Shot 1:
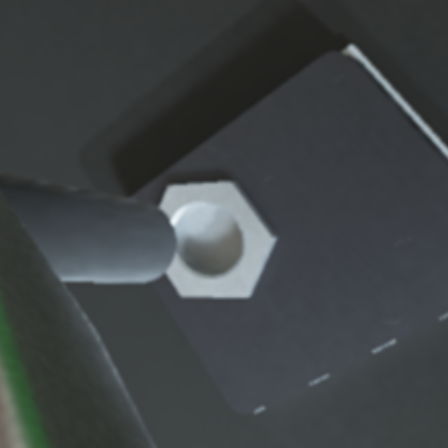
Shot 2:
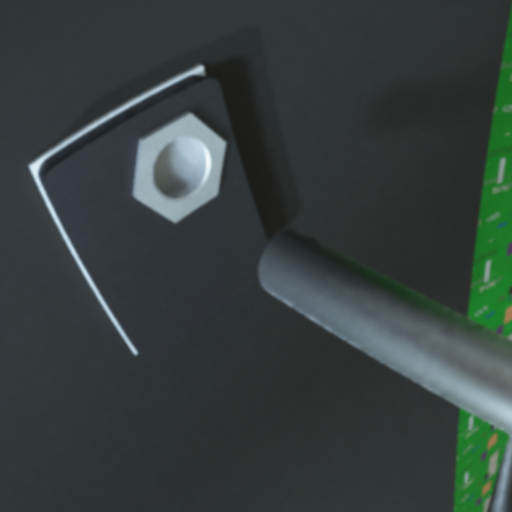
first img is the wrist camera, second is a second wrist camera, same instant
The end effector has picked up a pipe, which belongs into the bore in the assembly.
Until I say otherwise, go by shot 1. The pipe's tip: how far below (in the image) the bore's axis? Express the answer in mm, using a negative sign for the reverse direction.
-3.4

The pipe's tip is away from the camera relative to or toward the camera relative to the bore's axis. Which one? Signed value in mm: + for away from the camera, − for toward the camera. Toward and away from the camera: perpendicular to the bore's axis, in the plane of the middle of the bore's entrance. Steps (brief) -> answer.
Shot 1: tip at (137, 240), bore at (205, 239)
Shot 2: tip at (284, 261), bore at (181, 169)
Let g be the gap along the axis, d the offset away from shot 1's camera, and s the offset downward in shot 1
s ≈ -3.4 mm
In shot 1 it looks 15.4 mm out along the axis: 0.37 g + 0.93 d + 0.02 s = 15.4
In shot 2 it looks 40.1 mm out along the axis: 0.45 g - 0.53 d - 0.72 s = 40.1
Solving: g = 70.3 mm, d = -11.3 mm
=> -11.3

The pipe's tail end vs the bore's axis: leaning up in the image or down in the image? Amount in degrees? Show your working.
Tip at (137, 240)
30 mm back along its center line: (78, 234)
If it were straight, that would be at (75, 252)
The difference has a component of 16.9 px up in the image
At about 4.77 px/mm, that's 16.9 / 4.77 = 3.5 mm
Its tail end leans asin(3.5 / 30) = 7° that way, so its tip points down in the image
=> Up, 7 degrees

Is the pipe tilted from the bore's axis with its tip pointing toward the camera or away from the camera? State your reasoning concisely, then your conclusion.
If it were straight, the pipe would be seen about 26° from end-on
It's seen about 24° from end-on
Its tail end leans 26 - 24 = 2° toward the camera, so its tip points away from the camera
=> Away
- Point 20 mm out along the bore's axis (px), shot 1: (180, 245)
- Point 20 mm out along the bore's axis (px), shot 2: (202, 182)
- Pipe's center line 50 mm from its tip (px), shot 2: (415, 336)
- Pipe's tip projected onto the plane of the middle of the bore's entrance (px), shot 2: (189, 197)
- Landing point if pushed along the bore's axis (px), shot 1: (237, 221)
